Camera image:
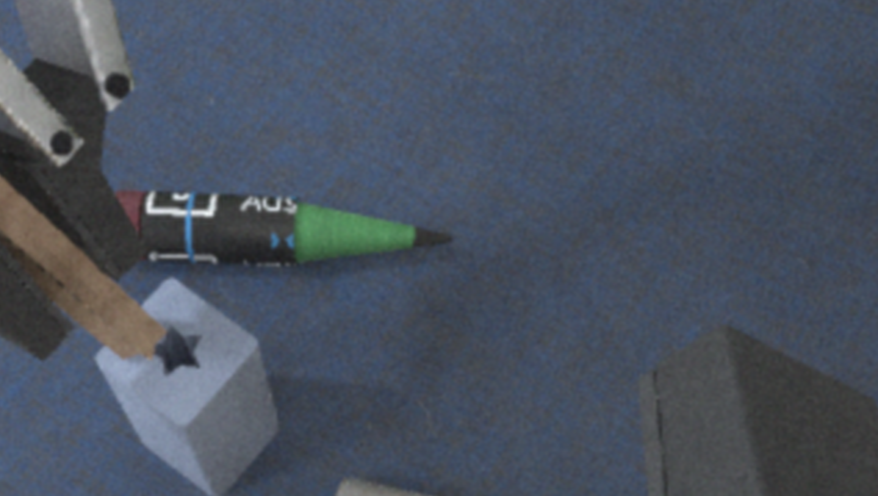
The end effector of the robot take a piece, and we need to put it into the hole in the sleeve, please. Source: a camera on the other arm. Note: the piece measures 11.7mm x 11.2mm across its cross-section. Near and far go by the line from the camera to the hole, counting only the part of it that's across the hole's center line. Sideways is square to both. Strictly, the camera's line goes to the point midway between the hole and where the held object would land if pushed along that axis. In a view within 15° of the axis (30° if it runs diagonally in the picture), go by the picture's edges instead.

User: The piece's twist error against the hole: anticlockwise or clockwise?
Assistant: The twist error is clockwise.
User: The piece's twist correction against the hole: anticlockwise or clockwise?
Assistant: The twist correction is anticlockwise.
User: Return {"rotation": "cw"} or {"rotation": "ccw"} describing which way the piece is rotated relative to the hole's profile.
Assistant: {"rotation": "cw"}
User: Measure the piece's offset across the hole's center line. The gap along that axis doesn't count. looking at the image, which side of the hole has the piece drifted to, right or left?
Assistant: left
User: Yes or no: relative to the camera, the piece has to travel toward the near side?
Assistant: Yes
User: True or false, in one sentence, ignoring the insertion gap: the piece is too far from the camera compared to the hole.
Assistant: True, it is too far from the camera.
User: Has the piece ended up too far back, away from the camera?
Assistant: Yes
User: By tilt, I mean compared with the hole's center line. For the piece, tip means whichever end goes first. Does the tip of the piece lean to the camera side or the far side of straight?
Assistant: It leans to the camera side, by 9°.
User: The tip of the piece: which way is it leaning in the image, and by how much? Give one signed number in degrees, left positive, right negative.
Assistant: -15°
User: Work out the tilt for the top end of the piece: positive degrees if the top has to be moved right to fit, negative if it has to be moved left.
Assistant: +15°
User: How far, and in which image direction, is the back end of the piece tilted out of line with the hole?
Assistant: 15° to the left
